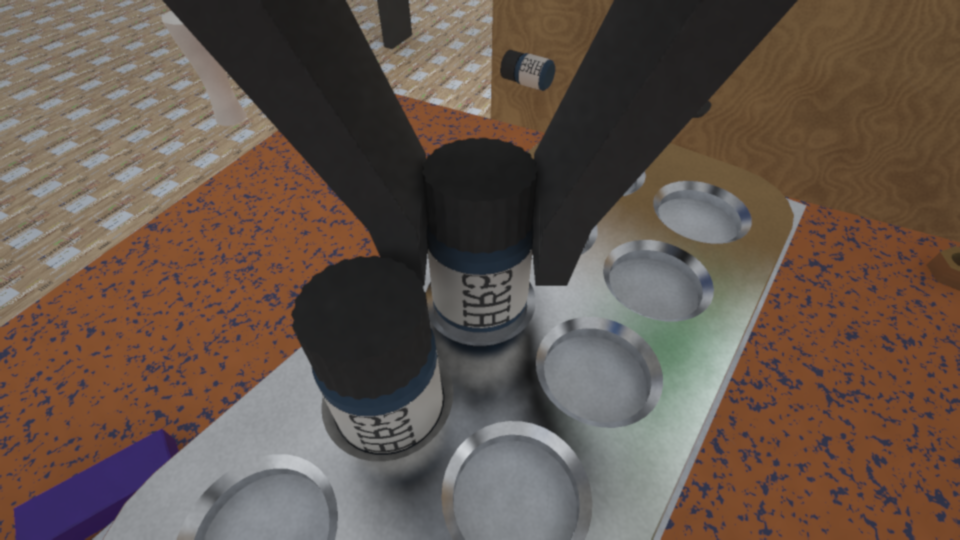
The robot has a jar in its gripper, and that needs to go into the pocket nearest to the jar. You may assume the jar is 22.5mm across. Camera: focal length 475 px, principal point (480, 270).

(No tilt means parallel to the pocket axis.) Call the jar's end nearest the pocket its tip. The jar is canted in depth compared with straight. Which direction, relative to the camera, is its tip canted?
Toward the camera

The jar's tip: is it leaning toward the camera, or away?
toward

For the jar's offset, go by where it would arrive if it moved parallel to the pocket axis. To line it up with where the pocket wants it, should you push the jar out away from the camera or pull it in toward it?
Push out
